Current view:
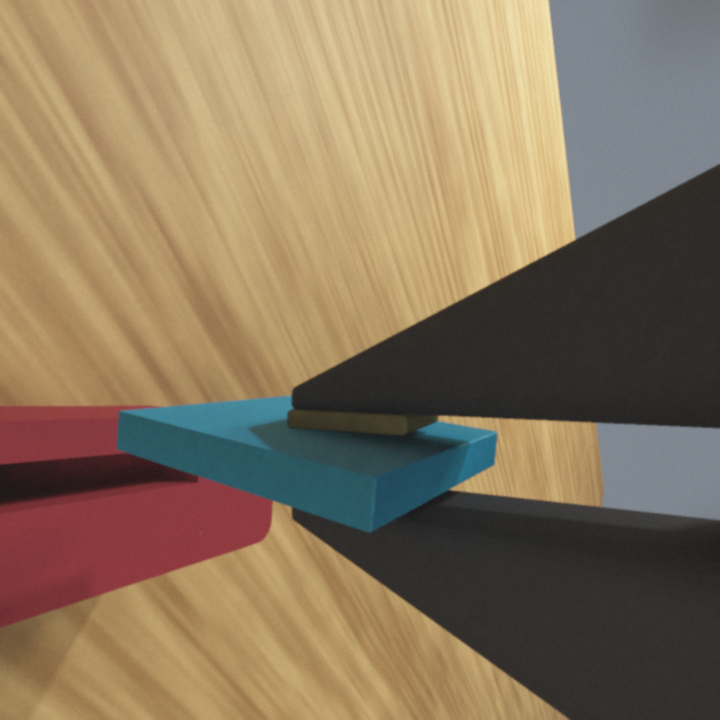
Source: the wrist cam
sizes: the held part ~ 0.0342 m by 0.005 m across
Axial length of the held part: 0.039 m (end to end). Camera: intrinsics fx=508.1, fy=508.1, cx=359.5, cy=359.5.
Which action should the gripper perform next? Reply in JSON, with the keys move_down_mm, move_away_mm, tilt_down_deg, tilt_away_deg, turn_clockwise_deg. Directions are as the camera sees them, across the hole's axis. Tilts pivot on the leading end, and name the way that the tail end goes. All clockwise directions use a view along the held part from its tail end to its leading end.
{"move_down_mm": 11.6, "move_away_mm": -0.7, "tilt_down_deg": -5, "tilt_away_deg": -1, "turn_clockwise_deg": 4}
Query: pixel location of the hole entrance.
(115, 474)
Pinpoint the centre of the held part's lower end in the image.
(218, 417)
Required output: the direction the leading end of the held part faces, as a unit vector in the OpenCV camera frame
[-0.84, -0.10, 0.54]
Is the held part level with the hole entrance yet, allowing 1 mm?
No
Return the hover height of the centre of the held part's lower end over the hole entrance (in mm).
21.8 mm
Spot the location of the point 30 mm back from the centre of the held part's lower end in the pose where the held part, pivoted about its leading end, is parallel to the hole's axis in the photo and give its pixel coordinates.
(383, 431)
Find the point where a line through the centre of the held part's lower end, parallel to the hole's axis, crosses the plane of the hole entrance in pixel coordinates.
(135, 410)
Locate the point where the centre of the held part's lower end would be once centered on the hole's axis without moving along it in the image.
(200, 492)
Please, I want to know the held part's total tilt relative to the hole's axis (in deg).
6°
